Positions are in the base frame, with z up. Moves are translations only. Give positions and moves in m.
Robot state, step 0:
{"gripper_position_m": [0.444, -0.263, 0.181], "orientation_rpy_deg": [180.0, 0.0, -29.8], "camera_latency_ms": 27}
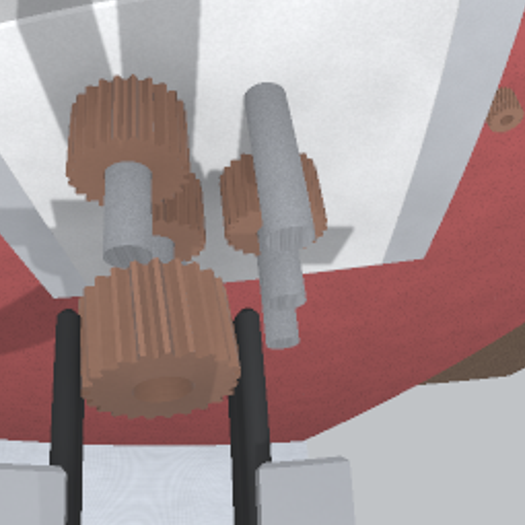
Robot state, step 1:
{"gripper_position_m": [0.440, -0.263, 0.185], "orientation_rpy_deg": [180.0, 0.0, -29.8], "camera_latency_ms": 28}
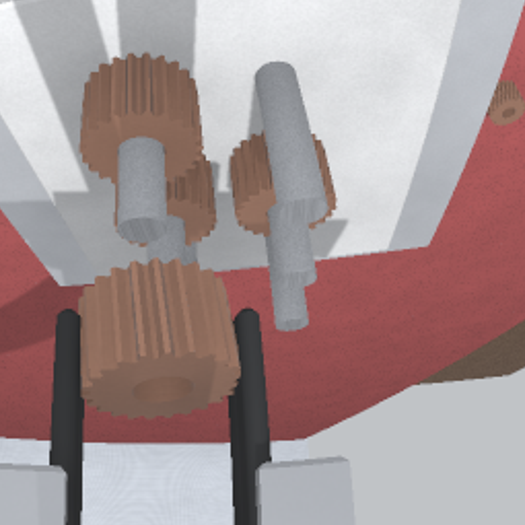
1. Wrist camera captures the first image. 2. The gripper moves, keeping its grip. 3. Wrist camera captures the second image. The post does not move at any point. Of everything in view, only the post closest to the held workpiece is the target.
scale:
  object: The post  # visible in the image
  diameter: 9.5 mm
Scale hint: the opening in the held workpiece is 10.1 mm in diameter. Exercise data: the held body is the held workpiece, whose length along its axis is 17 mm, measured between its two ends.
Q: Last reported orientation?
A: [180.0, 0.0, -29.8]
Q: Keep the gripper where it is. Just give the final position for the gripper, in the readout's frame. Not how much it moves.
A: [0.440, -0.263, 0.185]
